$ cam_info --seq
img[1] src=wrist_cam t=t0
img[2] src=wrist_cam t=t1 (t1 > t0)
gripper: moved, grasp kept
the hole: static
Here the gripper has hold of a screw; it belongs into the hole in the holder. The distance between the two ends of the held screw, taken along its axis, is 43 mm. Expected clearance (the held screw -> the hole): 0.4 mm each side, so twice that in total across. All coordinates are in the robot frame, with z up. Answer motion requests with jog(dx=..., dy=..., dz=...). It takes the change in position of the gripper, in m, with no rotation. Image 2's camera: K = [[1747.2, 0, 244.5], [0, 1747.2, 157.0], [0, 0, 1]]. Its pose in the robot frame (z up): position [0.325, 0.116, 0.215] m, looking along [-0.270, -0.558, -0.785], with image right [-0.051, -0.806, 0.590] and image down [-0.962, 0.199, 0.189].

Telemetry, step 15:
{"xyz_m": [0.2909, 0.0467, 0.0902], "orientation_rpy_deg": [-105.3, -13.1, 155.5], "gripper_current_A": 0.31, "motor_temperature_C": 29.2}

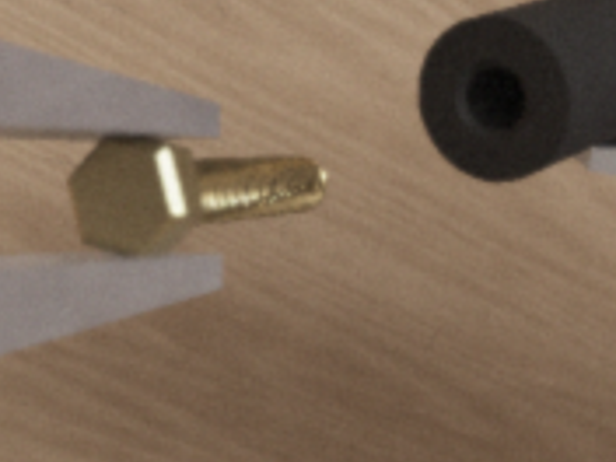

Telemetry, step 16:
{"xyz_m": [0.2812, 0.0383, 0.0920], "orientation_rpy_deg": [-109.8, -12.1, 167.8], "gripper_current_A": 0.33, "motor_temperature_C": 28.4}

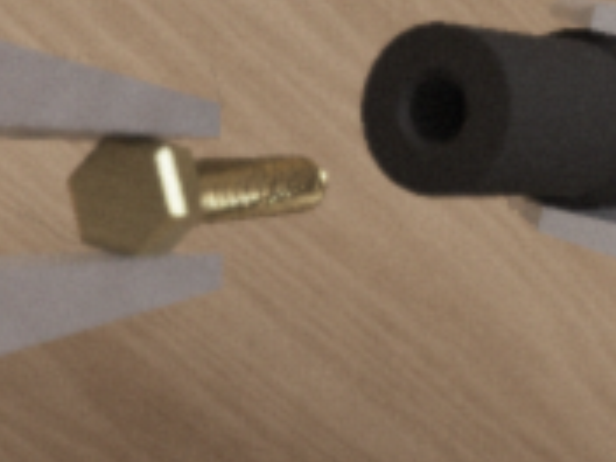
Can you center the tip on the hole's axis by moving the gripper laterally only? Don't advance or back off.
jog(dx=0.0091, dy=-0.0057, dz=0.0121)
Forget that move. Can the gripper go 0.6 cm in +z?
jog(dx=0.0000, dy=0.0000, dz=0.0060)
